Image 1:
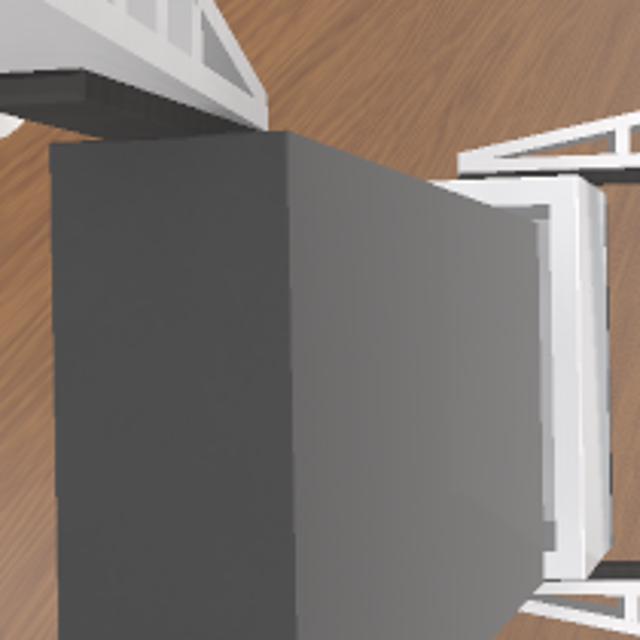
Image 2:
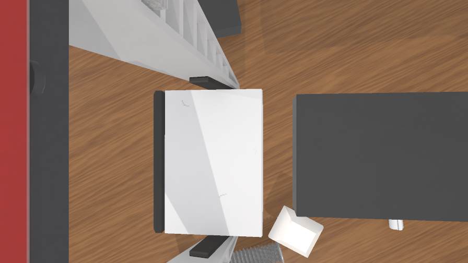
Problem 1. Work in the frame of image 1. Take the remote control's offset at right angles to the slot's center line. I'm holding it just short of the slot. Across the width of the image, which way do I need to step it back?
To the left.

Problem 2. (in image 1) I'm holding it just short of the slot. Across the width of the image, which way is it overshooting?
To the right.

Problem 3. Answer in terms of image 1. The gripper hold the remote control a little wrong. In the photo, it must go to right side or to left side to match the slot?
Left side

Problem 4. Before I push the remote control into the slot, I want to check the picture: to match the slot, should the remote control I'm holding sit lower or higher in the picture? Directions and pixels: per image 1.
higher
